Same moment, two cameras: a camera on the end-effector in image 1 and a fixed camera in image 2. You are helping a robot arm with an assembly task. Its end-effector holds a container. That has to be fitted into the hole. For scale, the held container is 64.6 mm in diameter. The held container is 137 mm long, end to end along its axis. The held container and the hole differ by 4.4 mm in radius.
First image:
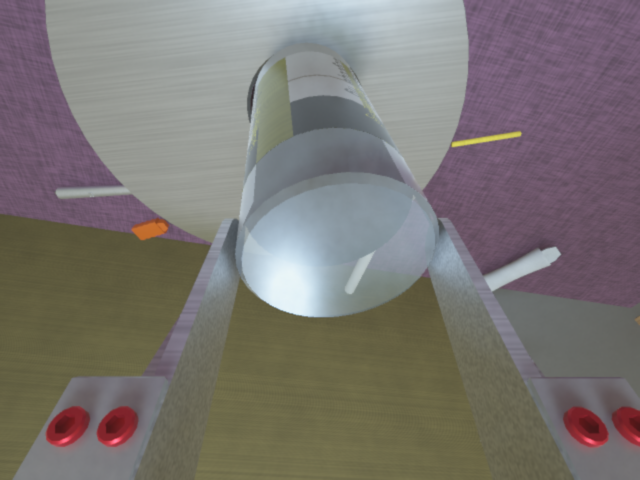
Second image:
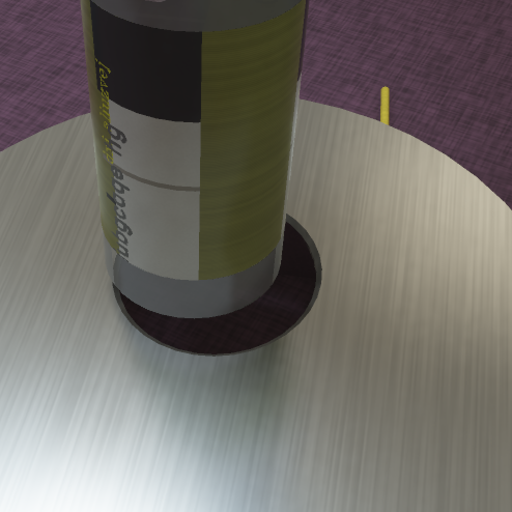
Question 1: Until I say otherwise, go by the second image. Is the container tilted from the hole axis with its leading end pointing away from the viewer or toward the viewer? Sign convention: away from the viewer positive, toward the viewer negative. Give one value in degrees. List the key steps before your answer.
If it were straight, the container would be seen about 41° from end-on
It's seen about 46° from end-on
Its tail end leans 46 - 41 = 5° away from the viewer, so its leading end points toward the viewer
Answer: -5
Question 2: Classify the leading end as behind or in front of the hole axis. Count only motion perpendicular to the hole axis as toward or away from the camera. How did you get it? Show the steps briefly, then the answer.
The second image: leading end at [193, 257], hole at [216, 269]
The first image: leading end at [306, 101], hole at [306, 113]
Let g be the gap along the axis, d the offset away from the second image's camera, and s the offset to the right in the second image
s ≈ -8.3 mm
In the second image it looks 5.1 mm out along the axis: 0.64 g + 0.77 d + 0.02 s = 5.1
In the first image it looks -0.5 mm across the axis (right is positive): 0.88 d + 0.47 s = -0.5
Solving: g = 3.6 mm, d = 3.9 mm
Answer: Behind
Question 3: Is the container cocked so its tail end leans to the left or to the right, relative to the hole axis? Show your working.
Leading end at [193, 257]
50 mm back along its center line: [193, 146]
If it were straight, that would be at [183, 156]
The difference has a component of 10.6 px to the right
At about 3.07 px/mm, that's 10.6 / 3.07 = 3.5 mm
Its tail end leans asin(3.5 / 50) = 4° that way, so its leading end points to the left
Answer: Right
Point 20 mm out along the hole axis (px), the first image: [305, 126]
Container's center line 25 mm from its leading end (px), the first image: [310, 117]
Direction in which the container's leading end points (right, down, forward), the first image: [-0.11, -0.69, 0.71]
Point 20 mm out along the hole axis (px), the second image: [214, 233]
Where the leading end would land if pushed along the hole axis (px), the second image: [193, 263]
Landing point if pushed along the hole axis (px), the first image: [307, 99]
